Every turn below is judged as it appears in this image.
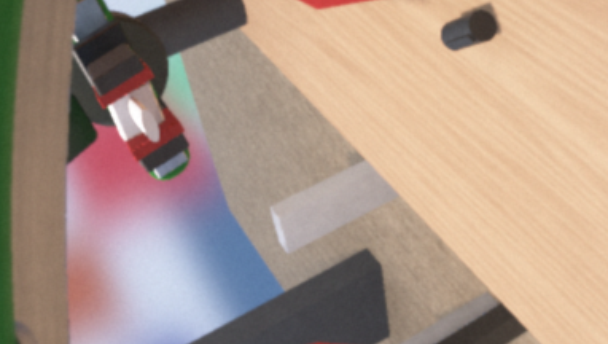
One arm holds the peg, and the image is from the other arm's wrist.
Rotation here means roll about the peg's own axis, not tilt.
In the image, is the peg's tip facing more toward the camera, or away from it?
toward

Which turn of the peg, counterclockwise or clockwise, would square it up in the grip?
counterclockwise
